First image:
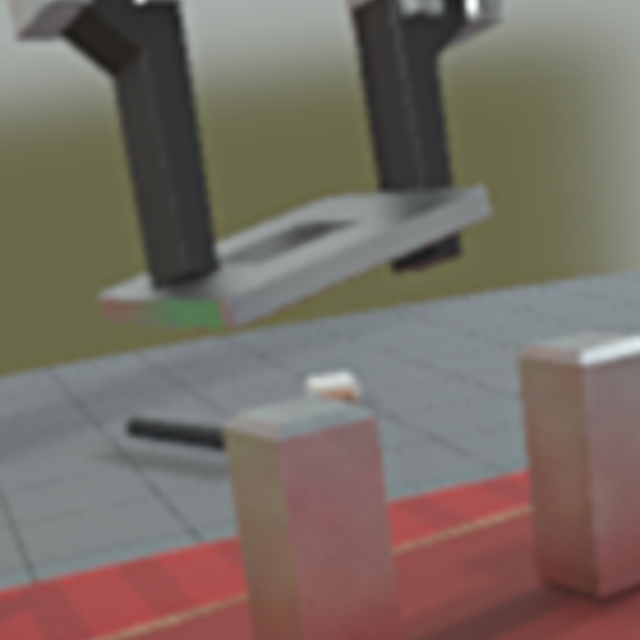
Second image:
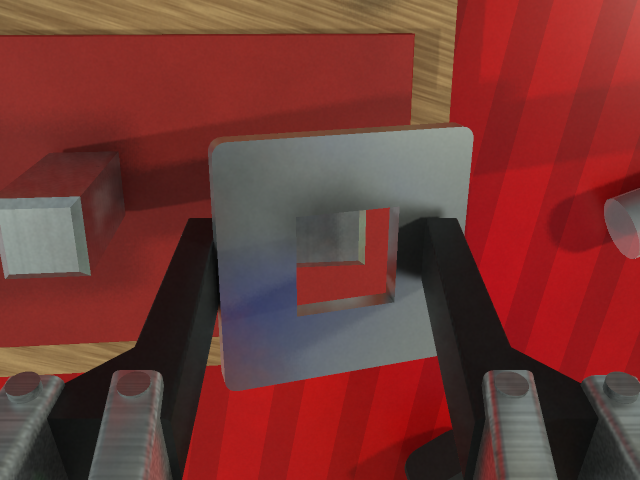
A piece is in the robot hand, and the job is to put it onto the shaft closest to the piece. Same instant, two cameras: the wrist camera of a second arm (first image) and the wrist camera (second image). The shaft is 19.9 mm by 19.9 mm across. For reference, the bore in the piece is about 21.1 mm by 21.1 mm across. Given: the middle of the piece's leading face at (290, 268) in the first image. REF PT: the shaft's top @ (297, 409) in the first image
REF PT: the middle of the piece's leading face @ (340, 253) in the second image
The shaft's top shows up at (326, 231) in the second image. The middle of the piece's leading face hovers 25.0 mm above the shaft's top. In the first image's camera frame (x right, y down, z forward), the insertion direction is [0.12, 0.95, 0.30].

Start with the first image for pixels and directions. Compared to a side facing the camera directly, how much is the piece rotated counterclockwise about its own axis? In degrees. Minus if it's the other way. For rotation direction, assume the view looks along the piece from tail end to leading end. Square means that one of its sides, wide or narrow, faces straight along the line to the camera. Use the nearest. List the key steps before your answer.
Across its leading end, its midline runs from (160, 326) to (409, 217)
Square to the camera, that would run from (147, 317) to (435, 221)
So it's rolled about 28° counterclockwise
Answer: 28
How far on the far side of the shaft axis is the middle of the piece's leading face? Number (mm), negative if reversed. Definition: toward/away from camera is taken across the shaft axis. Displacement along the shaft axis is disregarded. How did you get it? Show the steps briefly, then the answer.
The first image: leading end at (290, 268), shaft at (297, 409)
The second image: leading end at (340, 253), shaft at (326, 231)
Let g be the gap along the axis, d the offset away from the first image's camera, and s the offset to the right in the first image
s ≈ 2.0 mm
In the first image it looks 23.8 mm out along the axis: 0.98 g + 0.2 d = 23.8
In the second image it looks 1.3 mm across the axis (right is positive): -0.72 d - 0.69 s = 1.3
Solving: g = 25.0 mm, d = -3.7 mm
Answer: -3.7
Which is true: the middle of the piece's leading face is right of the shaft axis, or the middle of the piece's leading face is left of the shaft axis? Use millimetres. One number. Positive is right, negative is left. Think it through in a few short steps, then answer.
Leading end at (290, 268), shaft at (297, 409)
Gap along the axis ≈ 25.0 mm
Pushed straight on, it lands at (309, 412)
Its miss has a component of 11.4 px right
Scale that way ≈ 5.79 px/mm
Offset = 11.4 / 5.79 = 2.0 mm
Answer: 2.0
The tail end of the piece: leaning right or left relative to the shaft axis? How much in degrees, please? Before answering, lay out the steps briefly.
Leading end at (290, 268)
10 mm back along its center line: (272, 212)
If it were straight, that would be at (283, 209)
The difference has a component of 11.5 px left
At about 6.0 px/mm, that's 11.5 / 6.0 = 1.9 mm
Its tail end leans asin(1.9 / 10) = 11° that way, so its leading end points right
Answer: Left, 11 degrees
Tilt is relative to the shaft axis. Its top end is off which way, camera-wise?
Toward the camera.
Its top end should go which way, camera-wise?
Away from the camera.
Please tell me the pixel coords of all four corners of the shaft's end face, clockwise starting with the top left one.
(235, 413), (313, 395), (359, 404), (279, 424)
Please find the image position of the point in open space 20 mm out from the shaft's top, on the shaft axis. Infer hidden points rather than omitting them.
(282, 296)
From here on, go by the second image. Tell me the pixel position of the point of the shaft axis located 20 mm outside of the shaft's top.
(336, 262)
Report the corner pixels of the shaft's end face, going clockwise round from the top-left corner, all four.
(293, 200), (359, 198), (358, 260), (294, 263)
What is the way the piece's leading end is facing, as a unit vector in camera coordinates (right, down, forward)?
[-0.31, -0.36, 0.88]
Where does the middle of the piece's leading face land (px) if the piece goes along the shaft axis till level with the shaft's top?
(326, 215)
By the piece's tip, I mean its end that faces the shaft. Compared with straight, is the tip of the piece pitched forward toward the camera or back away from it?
The tip is pitched forward toward the camera.
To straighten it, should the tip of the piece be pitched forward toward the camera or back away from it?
The tip should be pitched back away from the camera.
